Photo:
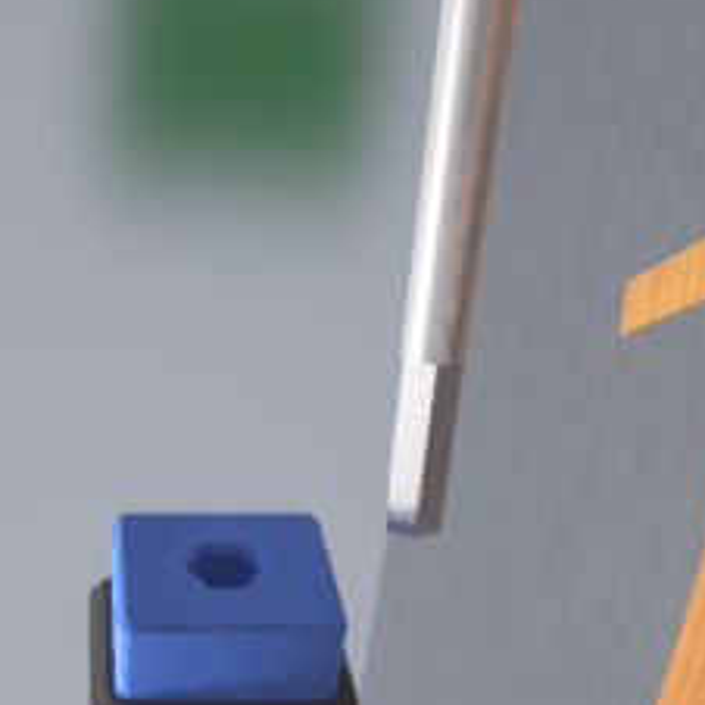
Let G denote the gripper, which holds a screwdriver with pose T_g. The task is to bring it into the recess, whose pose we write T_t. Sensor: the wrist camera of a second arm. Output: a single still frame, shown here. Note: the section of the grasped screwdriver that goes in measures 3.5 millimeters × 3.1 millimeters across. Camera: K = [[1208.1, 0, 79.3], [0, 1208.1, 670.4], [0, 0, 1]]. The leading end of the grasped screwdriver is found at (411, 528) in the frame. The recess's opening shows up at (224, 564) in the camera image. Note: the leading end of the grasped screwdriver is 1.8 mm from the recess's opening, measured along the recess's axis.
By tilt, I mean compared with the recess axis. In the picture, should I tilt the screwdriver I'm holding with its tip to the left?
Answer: Yes
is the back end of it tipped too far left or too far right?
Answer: left
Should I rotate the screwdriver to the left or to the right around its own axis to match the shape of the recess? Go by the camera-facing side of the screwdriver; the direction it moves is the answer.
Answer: Left
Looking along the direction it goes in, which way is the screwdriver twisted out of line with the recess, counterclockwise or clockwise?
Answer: It's twisted 19° counterclockwise out of line.
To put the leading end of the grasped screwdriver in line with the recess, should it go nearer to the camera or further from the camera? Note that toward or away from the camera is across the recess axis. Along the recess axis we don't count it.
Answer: Nearer
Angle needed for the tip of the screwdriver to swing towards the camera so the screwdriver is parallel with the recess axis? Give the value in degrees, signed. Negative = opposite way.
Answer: -11
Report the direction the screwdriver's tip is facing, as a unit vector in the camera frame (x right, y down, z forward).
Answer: [0.01, 0.88, 0.47]
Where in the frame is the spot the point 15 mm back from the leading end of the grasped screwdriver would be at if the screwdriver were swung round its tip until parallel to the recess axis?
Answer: (464, 278)
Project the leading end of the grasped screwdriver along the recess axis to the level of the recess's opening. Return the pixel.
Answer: (406, 554)
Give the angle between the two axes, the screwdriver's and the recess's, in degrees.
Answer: 12
